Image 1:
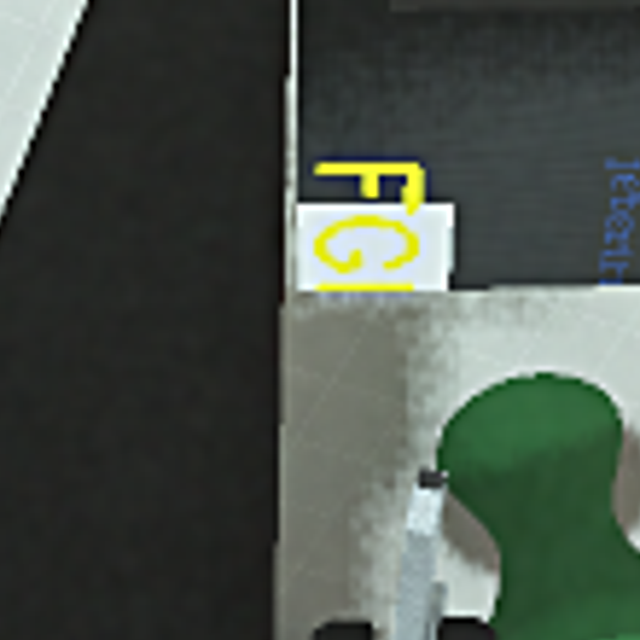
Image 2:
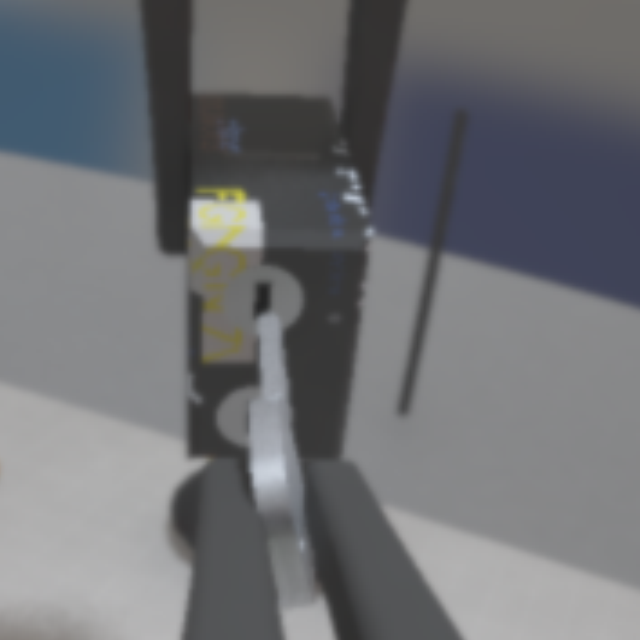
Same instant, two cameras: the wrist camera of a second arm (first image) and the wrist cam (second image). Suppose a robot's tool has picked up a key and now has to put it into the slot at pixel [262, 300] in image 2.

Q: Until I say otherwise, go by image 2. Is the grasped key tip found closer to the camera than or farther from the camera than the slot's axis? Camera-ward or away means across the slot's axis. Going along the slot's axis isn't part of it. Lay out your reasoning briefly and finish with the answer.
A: Image 2: tip at [271, 324], slot at [262, 300]
Image 1: tip at [430, 479], slot at [446, 198]
Let g be the gap along the axis, d the offset away from image 2's camera, and s the offset to the right in image 2
s ≈ 0.9 mm
In image 2 it looks 3.3 mm out along the axis: 0.53 g + 0.85 d = 3.3
In image 1 it looks 24.1 mm out along the axis: 0.72 g - 0.7 d + 0.04 s = 24.1
Solving: g = 23.2 mm, d = -10.6 mm
Final answer: closer
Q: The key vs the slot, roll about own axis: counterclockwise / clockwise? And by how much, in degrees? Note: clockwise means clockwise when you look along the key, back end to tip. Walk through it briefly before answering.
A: Across its tip, its midline runs from [262, 325] to [279, 322]
Matched to the slot, that would run from [262, 323] to [279, 324]
So it's rolled about 15° counterclockwise
Final answer: 15° counterclockwise
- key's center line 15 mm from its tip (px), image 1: [419, 576]
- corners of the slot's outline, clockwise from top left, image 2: [255, 280], [272, 281], [269, 320], [252, 319]
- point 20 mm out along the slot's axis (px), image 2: [270, 373]
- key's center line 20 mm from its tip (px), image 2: [277, 412]
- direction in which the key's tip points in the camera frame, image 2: [0.02, -0.67, 0.74]
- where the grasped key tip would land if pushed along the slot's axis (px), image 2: [261, 242]
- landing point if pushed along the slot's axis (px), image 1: [443, 297]
